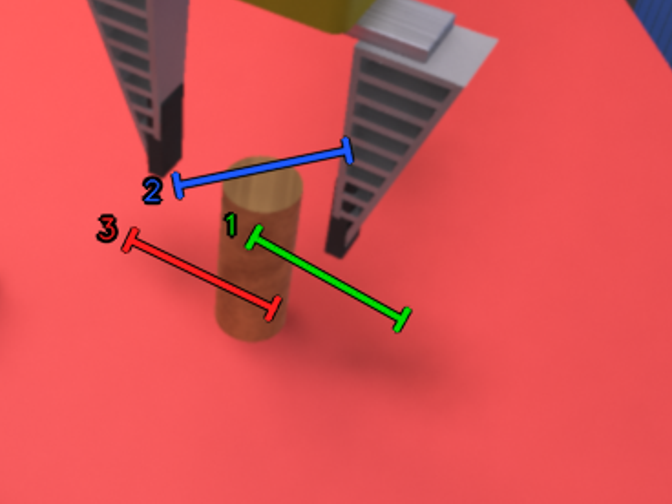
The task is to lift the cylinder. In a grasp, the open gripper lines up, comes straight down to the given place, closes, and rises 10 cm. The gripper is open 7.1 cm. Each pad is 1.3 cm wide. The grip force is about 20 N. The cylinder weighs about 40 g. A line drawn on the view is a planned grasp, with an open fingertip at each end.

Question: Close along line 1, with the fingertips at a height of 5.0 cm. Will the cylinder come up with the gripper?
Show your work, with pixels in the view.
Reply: Open fingertips: [253, 237] and [402, 319]
Way in: a finger hits the cylinder at [267, 173].
Answer: No.
